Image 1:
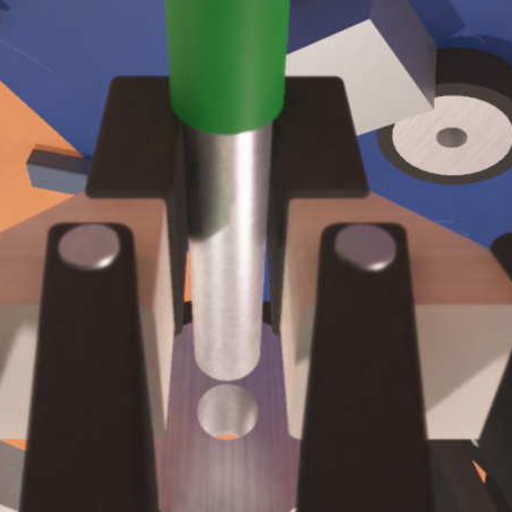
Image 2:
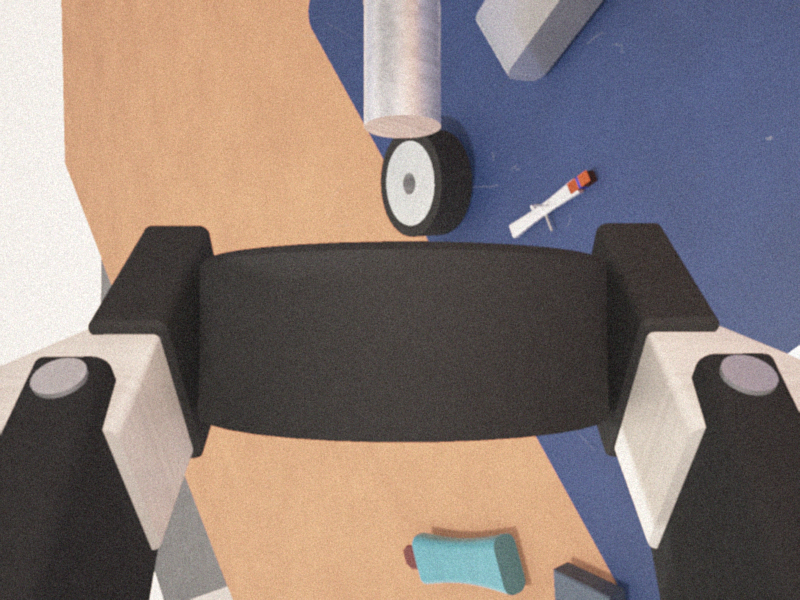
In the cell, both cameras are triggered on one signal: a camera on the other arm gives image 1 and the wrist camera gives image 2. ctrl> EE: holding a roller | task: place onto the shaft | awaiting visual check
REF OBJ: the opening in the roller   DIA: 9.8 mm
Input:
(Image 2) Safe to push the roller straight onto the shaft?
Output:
Yes. It's lined up and straight, so push it straight on.
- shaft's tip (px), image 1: x=227, y=351
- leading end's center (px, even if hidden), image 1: x=227, y=411
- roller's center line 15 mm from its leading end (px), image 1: x=227, y=454
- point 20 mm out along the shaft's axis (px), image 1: x=227, y=419
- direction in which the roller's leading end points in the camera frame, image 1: [0.00, -0.73, -0.69]
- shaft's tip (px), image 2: x=402, y=127
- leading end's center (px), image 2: x=403, y=265
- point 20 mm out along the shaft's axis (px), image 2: x=403, y=289
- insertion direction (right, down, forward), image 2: [0.00, -1.00, 0.04]
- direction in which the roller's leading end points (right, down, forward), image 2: [0.00, -1.00, 0.04]
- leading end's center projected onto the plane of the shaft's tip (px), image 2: x=402, y=126
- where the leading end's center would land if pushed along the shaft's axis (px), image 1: x=227, y=352
